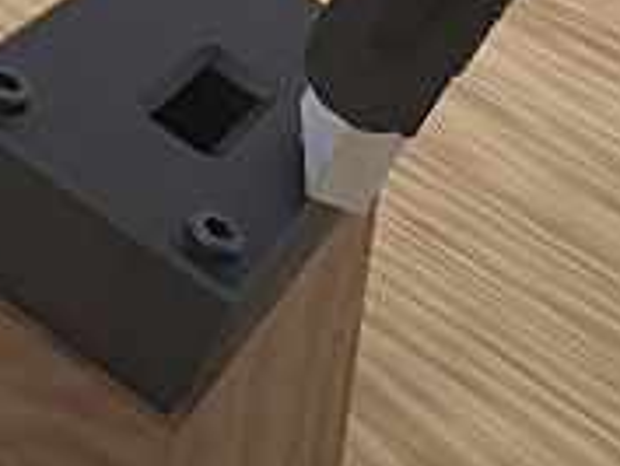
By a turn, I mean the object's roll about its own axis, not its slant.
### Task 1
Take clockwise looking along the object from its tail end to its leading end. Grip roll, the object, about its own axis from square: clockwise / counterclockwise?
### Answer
counterclockwise
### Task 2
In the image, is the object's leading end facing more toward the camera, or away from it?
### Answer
away
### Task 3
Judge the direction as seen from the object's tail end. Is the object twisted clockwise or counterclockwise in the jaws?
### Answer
counterclockwise
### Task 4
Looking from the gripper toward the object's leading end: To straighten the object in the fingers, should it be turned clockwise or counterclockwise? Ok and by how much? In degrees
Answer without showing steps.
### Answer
25° clockwise
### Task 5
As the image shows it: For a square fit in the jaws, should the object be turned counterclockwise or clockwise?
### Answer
clockwise
